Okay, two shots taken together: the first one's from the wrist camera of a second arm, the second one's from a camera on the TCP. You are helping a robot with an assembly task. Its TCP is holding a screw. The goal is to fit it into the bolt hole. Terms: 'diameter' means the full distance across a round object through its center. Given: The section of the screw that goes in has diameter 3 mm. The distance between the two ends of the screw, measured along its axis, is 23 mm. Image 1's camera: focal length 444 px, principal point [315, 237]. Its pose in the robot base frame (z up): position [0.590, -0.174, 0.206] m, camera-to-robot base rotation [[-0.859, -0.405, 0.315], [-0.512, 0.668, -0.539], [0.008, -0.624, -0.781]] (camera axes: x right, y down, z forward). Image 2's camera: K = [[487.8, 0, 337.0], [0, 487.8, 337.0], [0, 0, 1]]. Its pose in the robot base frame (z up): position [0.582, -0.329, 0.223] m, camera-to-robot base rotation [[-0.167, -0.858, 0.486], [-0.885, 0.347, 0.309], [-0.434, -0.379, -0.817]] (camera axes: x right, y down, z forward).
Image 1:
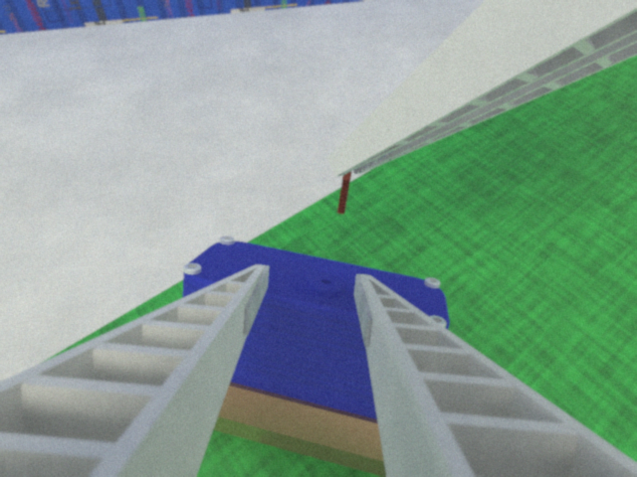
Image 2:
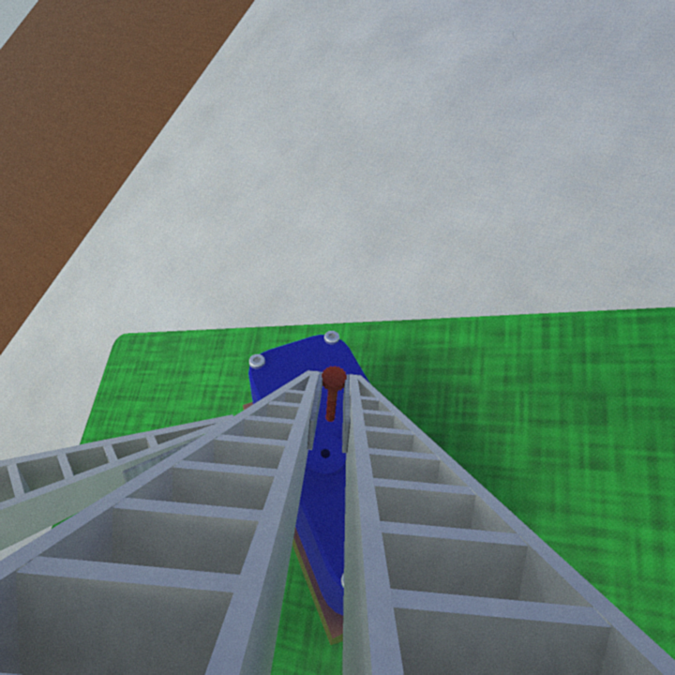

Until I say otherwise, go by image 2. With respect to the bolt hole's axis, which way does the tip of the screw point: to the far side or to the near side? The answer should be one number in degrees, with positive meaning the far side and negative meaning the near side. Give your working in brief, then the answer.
Tip at [330, 418]
20 mm back along its center line: [333, 382]
If it were straight, that would be at [333, 382]
The difference has a component of 0.0 px to the far side
At about 2.92 px/mm, that's 0.0 / 2.92 = 0.0 mm
Its tail end leans asin(0.0 / 20) = 0° that way
=> 0

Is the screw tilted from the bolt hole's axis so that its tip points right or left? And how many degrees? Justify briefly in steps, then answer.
Tip at [330, 418]
20 mm back along its center line: [333, 382]
If it were straight, that would be at [333, 382]
The difference has a component of 0.0 px left
At about 3.5 px/mm, that's 0.0 / 3.5 = 0.0 mm
Its tail end leans asin(0.0 / 20) = 0° that way
=> 0°

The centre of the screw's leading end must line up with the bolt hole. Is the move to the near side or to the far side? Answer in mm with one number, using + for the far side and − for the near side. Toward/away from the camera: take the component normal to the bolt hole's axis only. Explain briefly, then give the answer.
Image 2: tip at [330, 418], bolt hole at [325, 453]
Image 1: tip at [340, 212], bolt hole at [326, 281]
Let g be the gap along the axis, d the offset away from image 2's camera, and s the offset to the right in image 2
s ≈ 0.5 mm
In image 2 it looks 10.9 mm out along the axis: 0.43 g + 0.9 d = 10.9
In image 1 it looks 25.0 mm out along the axis: 0.9 g + 0.24 d + 0.35 s = 25.0
Solving: g = 27.9 mm, d = -1.2 mm
=> +1.2
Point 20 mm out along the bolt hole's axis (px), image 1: [334, 232]
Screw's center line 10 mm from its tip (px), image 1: [345, 185]
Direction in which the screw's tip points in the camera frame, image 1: [-0.14, 0.93, 0.34]
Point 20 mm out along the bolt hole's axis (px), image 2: [327, 426]
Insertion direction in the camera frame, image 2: [-0.06, 0.63, 0.78]
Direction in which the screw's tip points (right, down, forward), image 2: [-0.06, 0.63, 0.78]
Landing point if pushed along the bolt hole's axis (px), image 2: [326, 456]
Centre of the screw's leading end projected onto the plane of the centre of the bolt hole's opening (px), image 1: [329, 282]
